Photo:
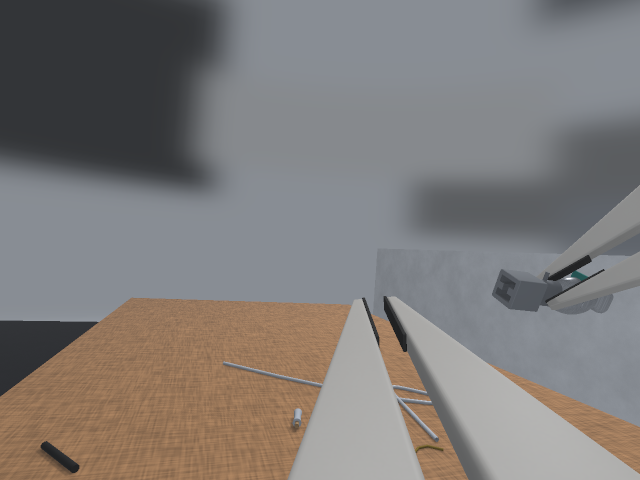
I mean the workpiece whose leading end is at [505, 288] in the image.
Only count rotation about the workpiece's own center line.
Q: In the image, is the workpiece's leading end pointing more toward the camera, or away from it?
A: toward
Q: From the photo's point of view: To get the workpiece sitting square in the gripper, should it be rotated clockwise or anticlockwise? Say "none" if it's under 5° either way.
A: clockwise
